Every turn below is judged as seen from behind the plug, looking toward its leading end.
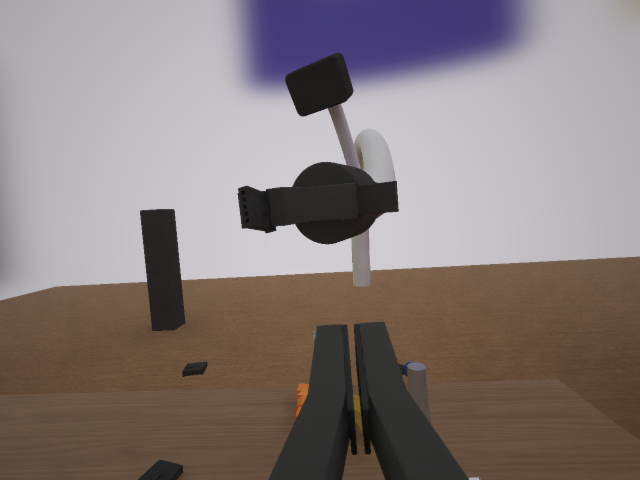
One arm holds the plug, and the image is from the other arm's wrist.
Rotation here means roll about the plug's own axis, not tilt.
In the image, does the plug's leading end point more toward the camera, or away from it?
Toward
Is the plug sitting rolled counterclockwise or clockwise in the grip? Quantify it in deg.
Clockwise, 10 degrees
